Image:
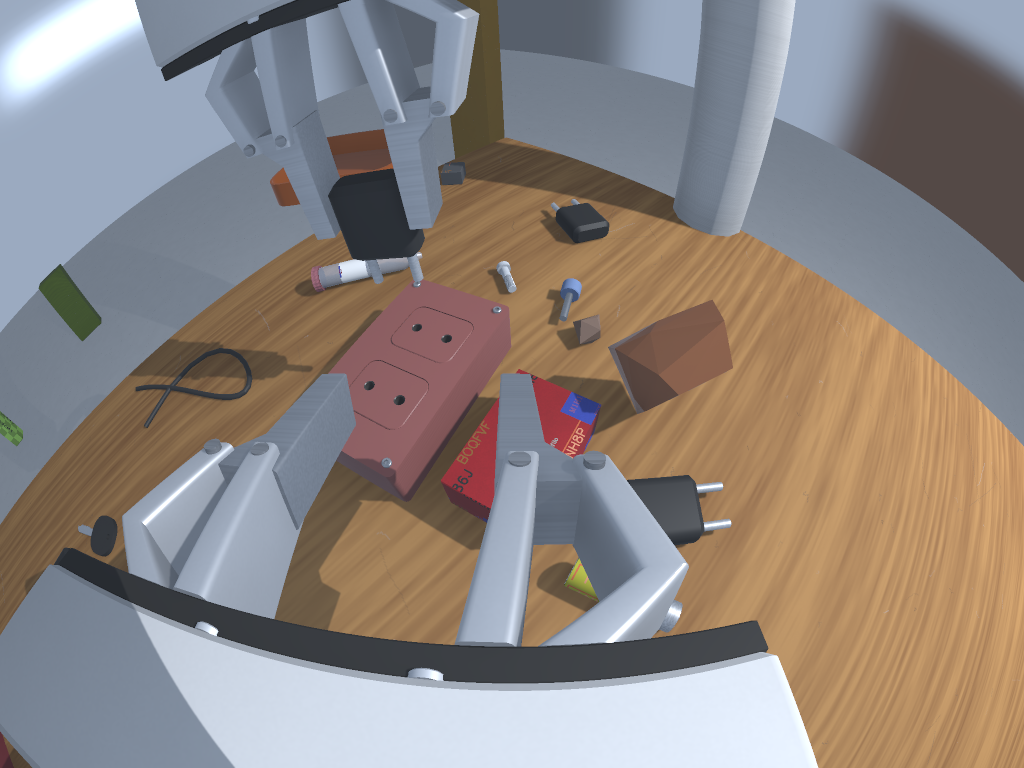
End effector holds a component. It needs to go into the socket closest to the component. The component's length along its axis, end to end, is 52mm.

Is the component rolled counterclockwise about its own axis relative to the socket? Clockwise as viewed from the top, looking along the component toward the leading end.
yes
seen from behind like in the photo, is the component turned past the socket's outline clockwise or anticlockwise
anticlockwise
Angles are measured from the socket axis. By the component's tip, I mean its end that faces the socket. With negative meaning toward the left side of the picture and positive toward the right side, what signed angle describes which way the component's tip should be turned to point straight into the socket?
-2.0°
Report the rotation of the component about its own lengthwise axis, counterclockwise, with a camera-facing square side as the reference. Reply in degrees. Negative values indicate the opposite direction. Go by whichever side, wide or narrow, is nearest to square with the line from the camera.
-27.5
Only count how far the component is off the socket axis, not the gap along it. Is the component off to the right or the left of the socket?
It's off to the left.
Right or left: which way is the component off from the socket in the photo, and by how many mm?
Left, 8.3 mm
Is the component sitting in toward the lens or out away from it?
in
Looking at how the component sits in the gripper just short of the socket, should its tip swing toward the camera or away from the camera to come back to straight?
Its tip should swing 2.0° away from the camera.
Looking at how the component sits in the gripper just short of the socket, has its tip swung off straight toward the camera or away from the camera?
Its tip has swung 2.0° toward the camera.
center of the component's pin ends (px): (398, 280)
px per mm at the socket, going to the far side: 1.4
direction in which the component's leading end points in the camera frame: [0.08, 0.60, 0.80]
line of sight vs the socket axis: 44.3°
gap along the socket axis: 41.2 mm
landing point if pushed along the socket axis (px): (417, 341)
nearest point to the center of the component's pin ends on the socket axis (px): (415, 271)
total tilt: 2.8°
